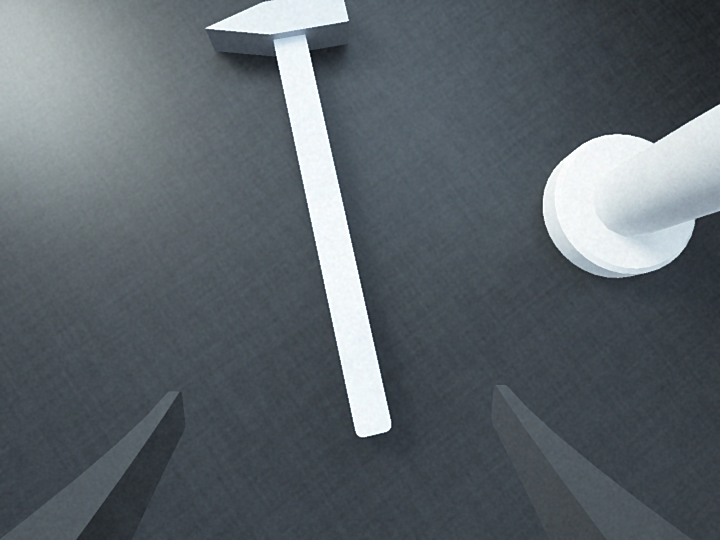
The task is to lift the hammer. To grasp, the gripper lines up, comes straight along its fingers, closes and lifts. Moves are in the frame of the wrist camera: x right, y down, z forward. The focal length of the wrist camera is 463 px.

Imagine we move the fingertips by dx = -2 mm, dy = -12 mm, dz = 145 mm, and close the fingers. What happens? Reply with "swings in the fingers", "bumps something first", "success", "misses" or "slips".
swings in the fingers
